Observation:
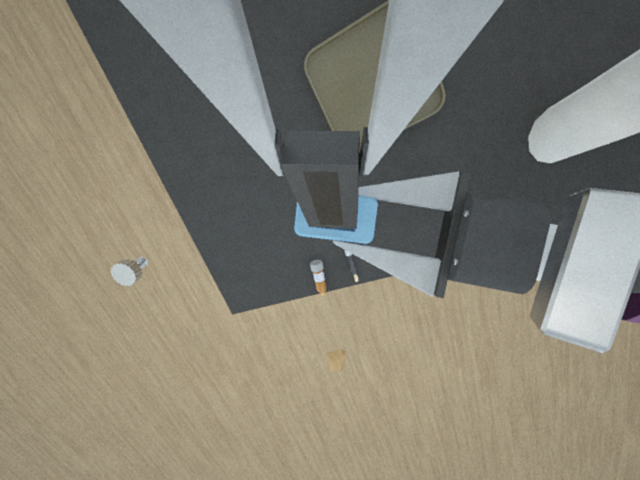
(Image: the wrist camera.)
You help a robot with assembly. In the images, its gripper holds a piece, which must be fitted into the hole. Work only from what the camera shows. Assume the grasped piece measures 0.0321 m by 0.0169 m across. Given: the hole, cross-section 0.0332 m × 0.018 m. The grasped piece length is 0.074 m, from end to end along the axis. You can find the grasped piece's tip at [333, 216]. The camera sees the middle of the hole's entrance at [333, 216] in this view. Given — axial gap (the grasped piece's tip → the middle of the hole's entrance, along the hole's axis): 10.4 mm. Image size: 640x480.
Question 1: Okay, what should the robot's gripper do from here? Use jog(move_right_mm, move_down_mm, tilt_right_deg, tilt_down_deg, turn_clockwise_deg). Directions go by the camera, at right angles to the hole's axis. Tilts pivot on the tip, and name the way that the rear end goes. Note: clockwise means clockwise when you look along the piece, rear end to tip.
jog(0.0, 0.4, 4, 22, 3)

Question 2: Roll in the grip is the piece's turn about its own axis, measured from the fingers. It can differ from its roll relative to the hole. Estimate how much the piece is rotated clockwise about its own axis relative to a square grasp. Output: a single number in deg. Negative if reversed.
5

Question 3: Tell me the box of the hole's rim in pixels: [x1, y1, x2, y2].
[308, 201, 358, 232]

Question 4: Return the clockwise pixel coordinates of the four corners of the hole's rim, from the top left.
[311, 201], [358, 206], [355, 232], [308, 226]

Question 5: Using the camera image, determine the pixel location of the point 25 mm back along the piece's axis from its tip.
[330, 199]

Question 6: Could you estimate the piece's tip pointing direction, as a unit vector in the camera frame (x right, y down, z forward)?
[0.12, 0.31, 0.94]

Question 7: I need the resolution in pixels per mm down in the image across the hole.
1.4

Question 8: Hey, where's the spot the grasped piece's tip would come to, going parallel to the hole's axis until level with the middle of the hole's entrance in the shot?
[333, 216]

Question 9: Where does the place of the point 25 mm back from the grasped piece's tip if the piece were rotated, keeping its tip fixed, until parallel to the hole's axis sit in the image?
[333, 215]
